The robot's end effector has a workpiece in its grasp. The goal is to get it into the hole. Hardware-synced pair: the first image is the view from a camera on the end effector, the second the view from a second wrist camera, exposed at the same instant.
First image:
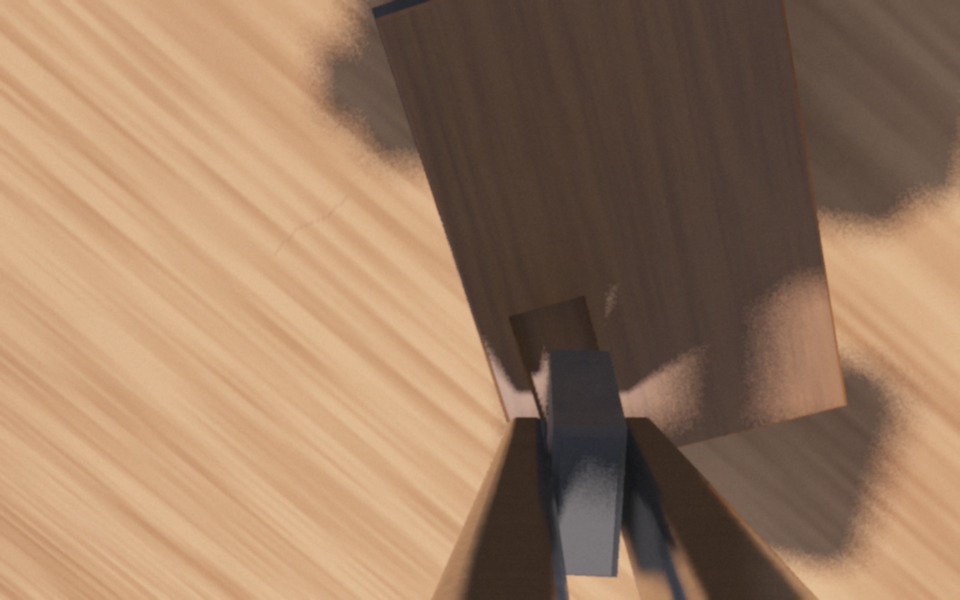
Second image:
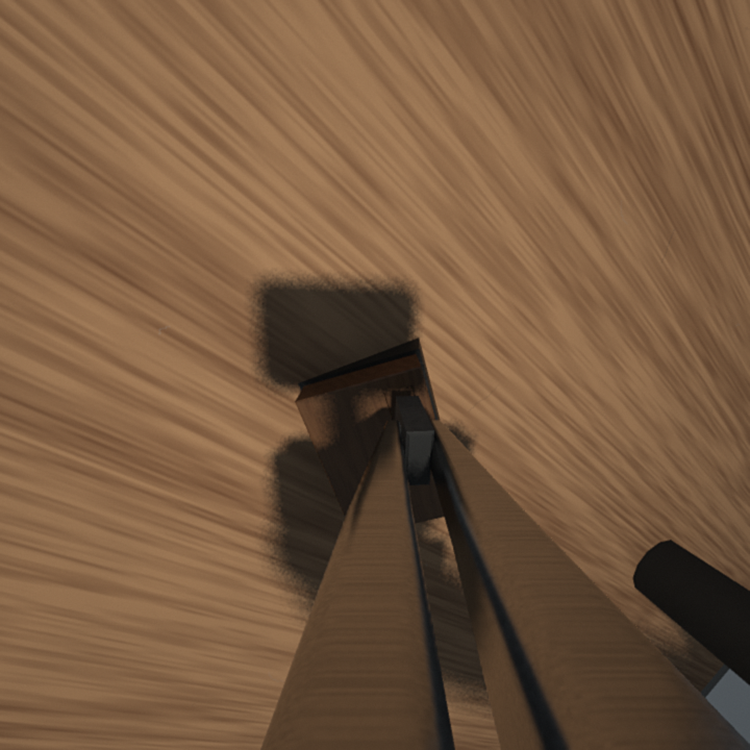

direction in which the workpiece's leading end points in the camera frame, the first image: [0.07, -0.31, 0.95]
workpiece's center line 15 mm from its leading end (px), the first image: [581, 461]
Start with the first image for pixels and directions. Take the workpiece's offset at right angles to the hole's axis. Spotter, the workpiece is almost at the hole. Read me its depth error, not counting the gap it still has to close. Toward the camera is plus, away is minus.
-2.6 mm
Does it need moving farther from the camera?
No.
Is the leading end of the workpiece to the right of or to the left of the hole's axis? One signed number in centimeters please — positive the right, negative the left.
+0.02
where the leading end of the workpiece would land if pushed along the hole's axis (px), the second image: [403, 409]
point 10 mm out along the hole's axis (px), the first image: [573, 403]
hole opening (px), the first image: [566, 374]
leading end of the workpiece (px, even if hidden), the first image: [576, 412]
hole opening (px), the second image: [405, 414]
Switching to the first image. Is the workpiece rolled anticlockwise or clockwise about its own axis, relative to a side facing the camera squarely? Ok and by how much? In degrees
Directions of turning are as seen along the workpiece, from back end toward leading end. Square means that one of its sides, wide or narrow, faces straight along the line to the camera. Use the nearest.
clockwise, 8°
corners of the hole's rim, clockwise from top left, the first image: [508, 316], [584, 295], [621, 429], [549, 448]
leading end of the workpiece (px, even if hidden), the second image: [405, 418]
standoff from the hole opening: 0.83 cm
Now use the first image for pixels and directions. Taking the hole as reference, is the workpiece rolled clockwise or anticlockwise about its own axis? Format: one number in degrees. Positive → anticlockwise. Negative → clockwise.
-17
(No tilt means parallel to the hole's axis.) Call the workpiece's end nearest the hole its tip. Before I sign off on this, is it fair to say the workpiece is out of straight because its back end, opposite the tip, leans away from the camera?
No
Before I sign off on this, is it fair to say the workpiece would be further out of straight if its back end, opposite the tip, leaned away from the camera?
No
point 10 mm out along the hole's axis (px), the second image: [408, 426]
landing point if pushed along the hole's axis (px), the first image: [570, 388]
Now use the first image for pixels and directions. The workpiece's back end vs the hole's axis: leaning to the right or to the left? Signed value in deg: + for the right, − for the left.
-3
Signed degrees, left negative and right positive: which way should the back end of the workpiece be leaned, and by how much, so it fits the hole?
+3°
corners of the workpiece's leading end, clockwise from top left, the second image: [397, 397], [415, 396], [413, 439], [396, 439]
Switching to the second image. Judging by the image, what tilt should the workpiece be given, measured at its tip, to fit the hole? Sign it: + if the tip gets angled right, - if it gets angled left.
3°
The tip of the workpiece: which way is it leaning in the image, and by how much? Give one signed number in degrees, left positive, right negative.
3°
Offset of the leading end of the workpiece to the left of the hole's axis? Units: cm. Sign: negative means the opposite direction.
+0.03
